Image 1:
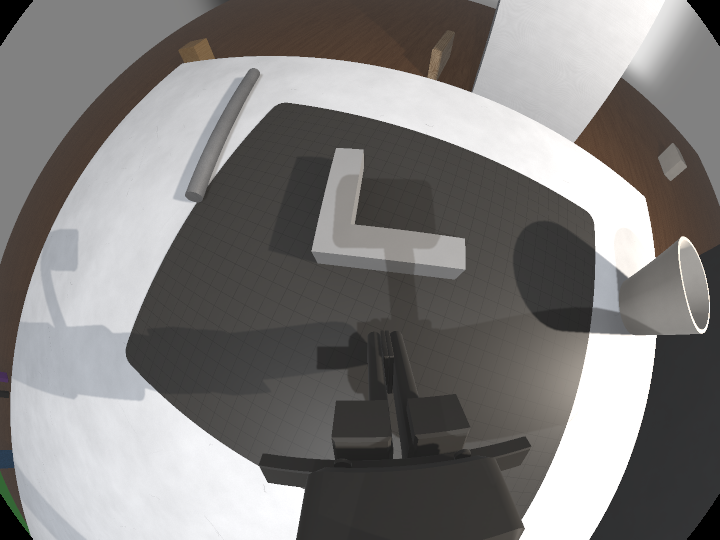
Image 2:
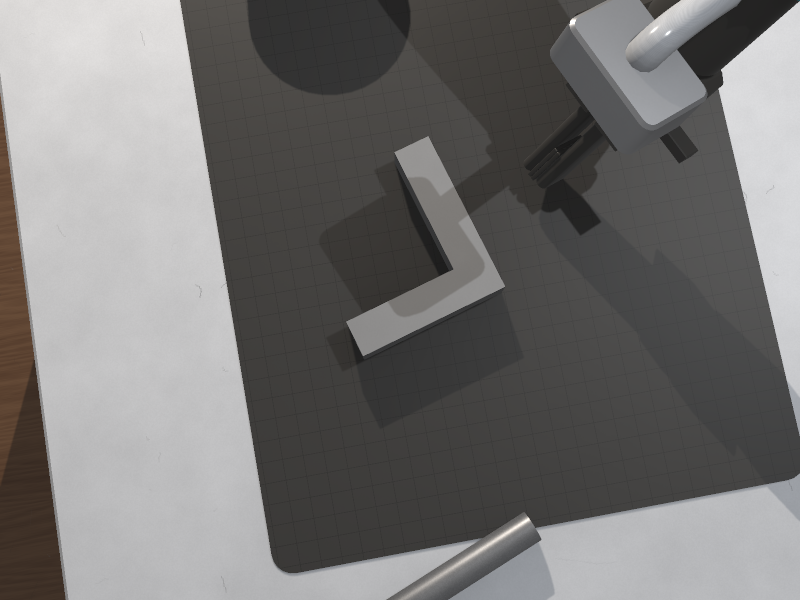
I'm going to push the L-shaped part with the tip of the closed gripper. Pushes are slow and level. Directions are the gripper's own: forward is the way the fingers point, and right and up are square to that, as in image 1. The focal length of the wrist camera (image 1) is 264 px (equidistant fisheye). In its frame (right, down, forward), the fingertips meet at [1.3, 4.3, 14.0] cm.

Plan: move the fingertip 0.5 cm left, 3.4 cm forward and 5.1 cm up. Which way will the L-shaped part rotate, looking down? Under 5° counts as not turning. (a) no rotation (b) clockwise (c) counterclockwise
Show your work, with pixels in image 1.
The push goes from [384, 348] to [372, 245].
In image 1, it goes mostly up.
The center of mass is at [369, 224].
The push's line passes through the center of mass.
Pushing up, through the center of mass, slides it with almost no turn.
Answer: a

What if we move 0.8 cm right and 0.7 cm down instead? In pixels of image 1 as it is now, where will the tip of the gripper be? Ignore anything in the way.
[399, 358]
